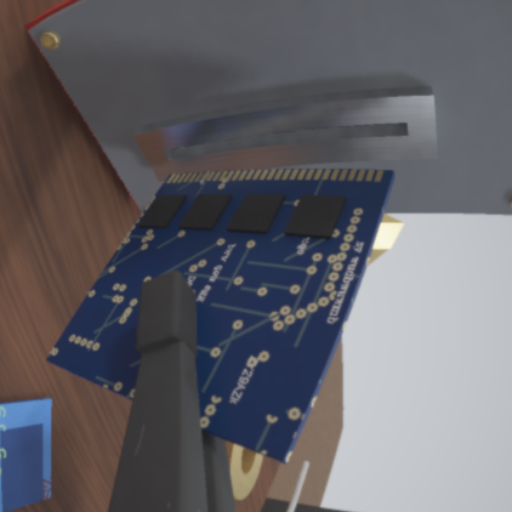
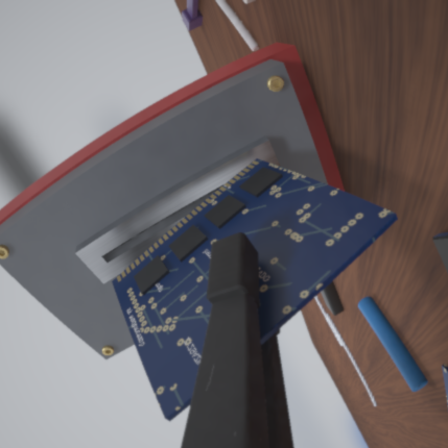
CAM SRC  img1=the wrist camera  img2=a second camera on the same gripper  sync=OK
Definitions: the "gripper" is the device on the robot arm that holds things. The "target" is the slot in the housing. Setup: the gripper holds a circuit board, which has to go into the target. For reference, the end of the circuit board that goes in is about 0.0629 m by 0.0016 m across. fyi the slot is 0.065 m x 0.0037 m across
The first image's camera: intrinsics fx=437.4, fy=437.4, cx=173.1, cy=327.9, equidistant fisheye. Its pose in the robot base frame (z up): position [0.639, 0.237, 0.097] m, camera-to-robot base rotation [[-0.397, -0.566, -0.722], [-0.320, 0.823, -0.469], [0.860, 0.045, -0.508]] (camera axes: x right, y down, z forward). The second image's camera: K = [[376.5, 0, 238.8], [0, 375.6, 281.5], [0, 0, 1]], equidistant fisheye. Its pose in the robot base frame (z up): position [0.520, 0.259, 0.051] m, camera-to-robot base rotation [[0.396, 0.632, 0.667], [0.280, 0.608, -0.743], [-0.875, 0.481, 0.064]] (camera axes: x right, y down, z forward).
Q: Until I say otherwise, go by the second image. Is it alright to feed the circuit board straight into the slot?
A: Not yet. Tilt the circuit board's tail end 12° left and 7° away from the camera, pivoting on its leading end. Roll it 5° clockwise, as seen from its tail end. Move the circuit board 1.3 mm left and 3.2 mm away from the camera. Then slide it straight in.
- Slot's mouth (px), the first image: [277, 138]
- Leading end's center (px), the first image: [266, 171]
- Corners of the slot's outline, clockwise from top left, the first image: [163, 150], [407, 122], [408, 135], [169, 160]
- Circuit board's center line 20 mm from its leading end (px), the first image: [232, 231]
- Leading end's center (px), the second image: [185, 219]
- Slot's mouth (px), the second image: [179, 214]
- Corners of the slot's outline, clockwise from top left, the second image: [101, 256], [258, 165], [262, 173], [107, 263]
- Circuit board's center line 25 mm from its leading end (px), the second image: [214, 247]
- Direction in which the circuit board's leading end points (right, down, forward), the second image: [-0.44, -0.44, 0.78]
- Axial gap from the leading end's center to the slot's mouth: 10.0 mm
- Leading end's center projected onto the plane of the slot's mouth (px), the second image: [180, 205]
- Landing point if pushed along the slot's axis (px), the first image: [273, 148]

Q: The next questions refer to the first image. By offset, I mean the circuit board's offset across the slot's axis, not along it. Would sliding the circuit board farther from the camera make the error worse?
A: Yes

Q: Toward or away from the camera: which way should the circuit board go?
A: Toward the camera
